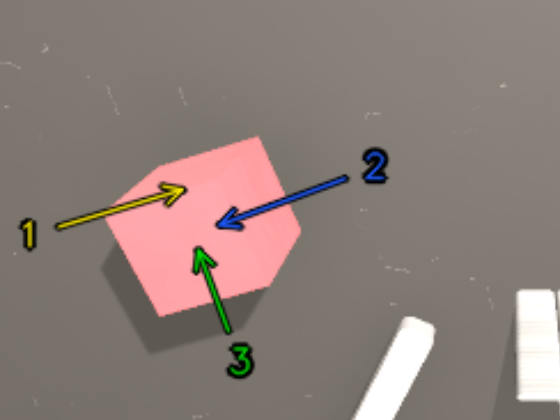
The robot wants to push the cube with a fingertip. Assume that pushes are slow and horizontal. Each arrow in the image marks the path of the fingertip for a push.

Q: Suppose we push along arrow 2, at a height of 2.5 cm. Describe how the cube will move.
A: It slides along with almost no turn.
